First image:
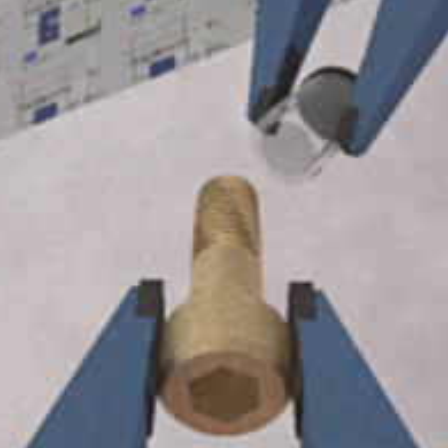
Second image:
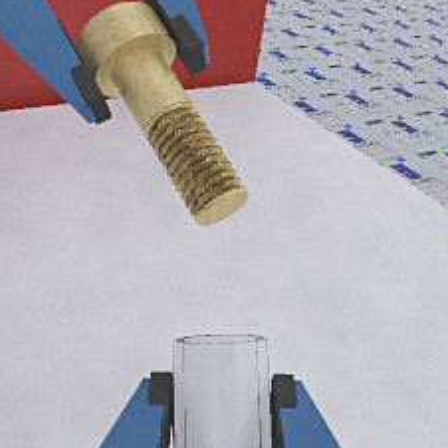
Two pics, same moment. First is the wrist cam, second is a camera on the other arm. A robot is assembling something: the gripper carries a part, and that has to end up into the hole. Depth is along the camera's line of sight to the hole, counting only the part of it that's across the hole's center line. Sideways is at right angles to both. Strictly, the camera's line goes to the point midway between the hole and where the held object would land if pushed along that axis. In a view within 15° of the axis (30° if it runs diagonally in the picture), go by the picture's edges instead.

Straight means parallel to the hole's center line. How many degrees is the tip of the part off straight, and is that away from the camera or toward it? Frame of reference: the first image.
16°, away from the camera
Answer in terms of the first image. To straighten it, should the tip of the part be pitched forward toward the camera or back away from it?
The tip should be pitched forward toward the camera.
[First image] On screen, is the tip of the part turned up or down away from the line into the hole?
up
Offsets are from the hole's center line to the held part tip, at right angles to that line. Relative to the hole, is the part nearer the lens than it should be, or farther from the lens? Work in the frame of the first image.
Farther
